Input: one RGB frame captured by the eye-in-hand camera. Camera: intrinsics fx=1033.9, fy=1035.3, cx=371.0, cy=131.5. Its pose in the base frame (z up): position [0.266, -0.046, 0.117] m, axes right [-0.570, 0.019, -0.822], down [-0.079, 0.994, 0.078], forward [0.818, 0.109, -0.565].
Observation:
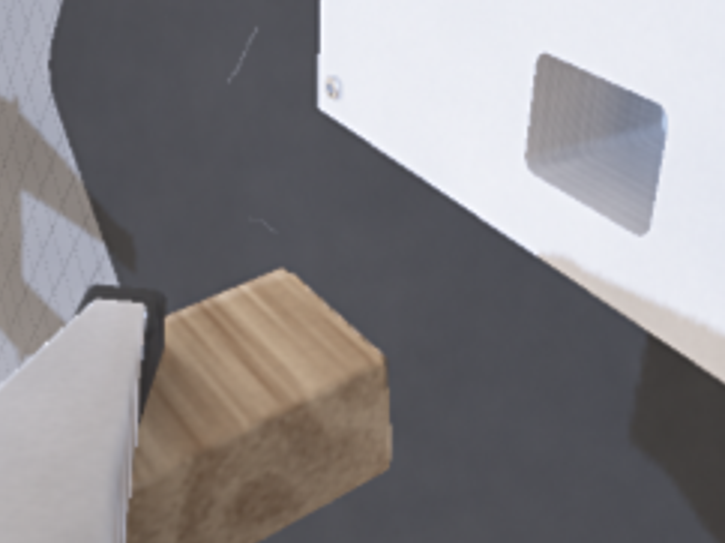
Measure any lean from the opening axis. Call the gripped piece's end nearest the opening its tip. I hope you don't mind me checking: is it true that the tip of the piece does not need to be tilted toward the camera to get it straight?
Yes
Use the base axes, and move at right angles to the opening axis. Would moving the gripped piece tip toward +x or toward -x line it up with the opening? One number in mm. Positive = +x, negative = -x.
-1
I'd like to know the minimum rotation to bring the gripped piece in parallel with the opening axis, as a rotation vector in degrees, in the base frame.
[6, 0, 0]
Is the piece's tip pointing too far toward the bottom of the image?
No
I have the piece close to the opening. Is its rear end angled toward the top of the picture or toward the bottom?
Bottom
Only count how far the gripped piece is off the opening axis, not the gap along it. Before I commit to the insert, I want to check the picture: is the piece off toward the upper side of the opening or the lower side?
It's off toward the lower side in the picture.
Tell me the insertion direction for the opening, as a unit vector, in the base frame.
[-0.04, -0.12, -0.99]
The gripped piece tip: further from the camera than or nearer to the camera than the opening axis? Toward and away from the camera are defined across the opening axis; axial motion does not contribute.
further
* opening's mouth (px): (590, 141)
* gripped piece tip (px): (340, 361)
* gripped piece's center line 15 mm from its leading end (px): (207, 425)
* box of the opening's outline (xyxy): [522, 48, 671, 242]
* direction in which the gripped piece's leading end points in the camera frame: [0.82, -0.29, 0.49]
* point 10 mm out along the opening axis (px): (524, 159)
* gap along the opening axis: 35 mm
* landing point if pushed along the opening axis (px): (592, 270)
